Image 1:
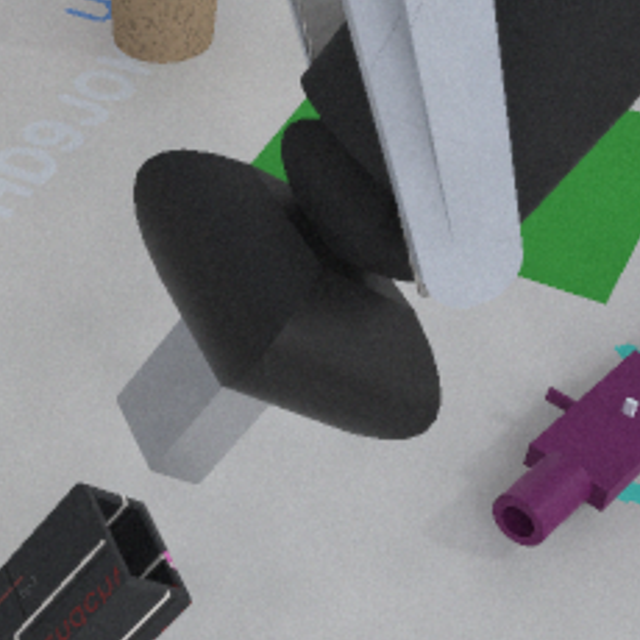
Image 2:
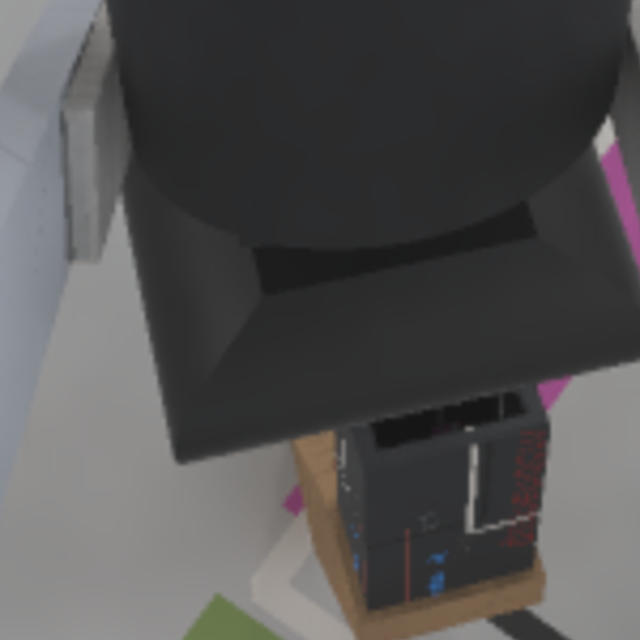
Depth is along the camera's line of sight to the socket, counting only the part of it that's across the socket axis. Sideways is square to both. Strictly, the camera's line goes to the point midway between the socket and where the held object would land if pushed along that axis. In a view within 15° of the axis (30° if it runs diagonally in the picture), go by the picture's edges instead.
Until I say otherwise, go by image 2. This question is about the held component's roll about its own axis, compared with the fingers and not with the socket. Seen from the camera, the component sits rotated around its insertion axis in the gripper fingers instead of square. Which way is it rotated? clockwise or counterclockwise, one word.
counterclockwise

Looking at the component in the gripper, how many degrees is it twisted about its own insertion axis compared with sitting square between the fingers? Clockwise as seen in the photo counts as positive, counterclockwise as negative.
-14°

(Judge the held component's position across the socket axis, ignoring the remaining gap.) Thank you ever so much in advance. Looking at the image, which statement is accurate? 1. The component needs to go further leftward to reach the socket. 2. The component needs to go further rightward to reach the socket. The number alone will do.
2

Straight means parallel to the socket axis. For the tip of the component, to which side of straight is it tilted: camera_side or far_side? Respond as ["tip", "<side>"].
["tip", "far_side"]

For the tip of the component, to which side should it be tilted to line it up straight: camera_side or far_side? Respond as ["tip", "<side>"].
["tip", "camera_side"]

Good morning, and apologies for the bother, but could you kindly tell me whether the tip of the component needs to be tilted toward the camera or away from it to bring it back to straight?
Toward

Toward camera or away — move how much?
4.2 mm away from the camera.

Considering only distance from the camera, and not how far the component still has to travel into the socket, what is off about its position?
It is too close to the camera
